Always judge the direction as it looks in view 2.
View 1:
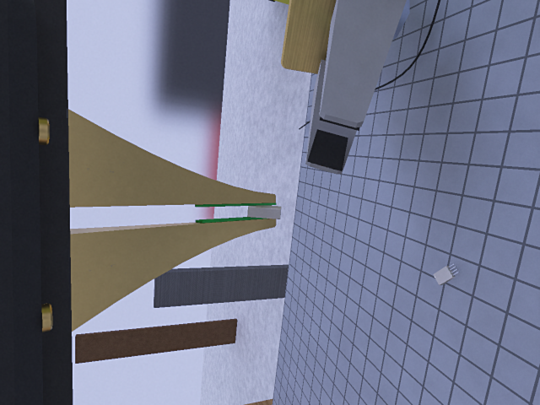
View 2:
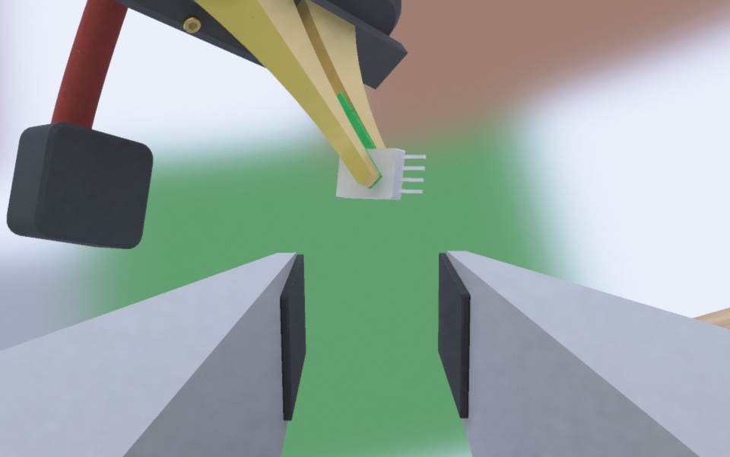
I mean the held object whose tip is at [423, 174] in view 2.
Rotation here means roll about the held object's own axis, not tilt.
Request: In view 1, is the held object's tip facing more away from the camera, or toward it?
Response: Away
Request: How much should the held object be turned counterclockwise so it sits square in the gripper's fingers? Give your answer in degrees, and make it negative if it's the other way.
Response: -5
